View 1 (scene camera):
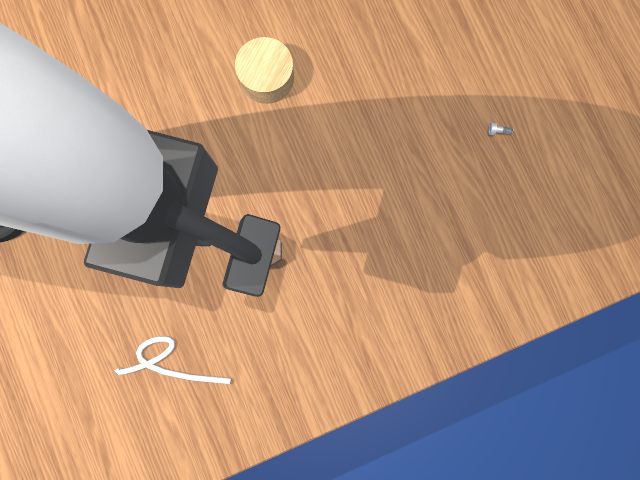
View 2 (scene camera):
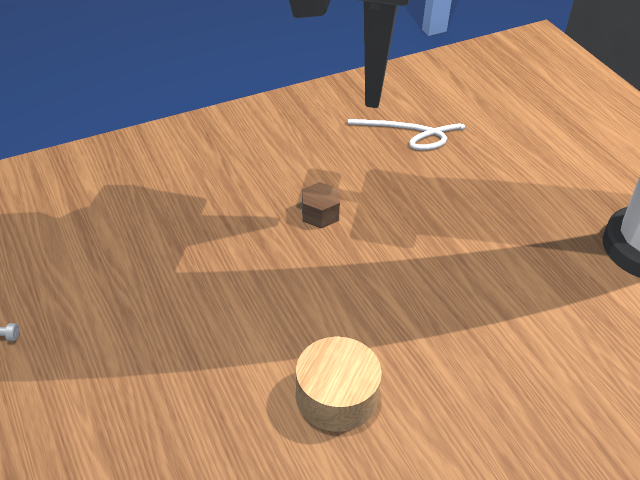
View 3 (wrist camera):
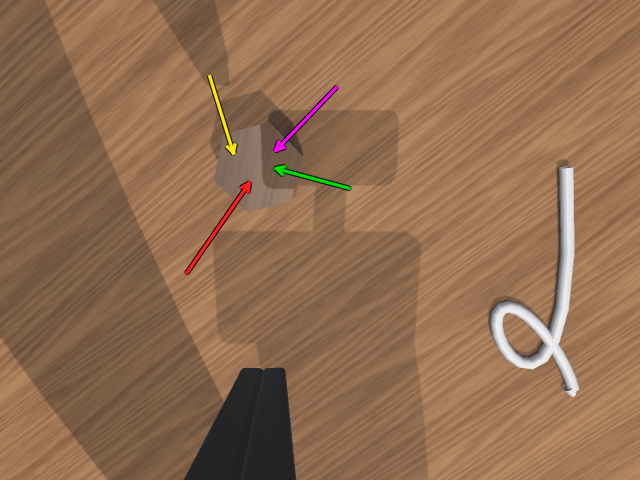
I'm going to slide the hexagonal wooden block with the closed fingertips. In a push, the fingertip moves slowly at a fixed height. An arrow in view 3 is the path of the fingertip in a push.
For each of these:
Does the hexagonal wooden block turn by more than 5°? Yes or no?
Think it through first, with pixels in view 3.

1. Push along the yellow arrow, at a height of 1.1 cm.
Center of mass: [261, 166]
Path: [209, 75] to [233, 153]
Looking along the push, its line passes 1.1 cm right of the center of mass.
Pushing on the right turns it counterclockwise.
Answer: Yes
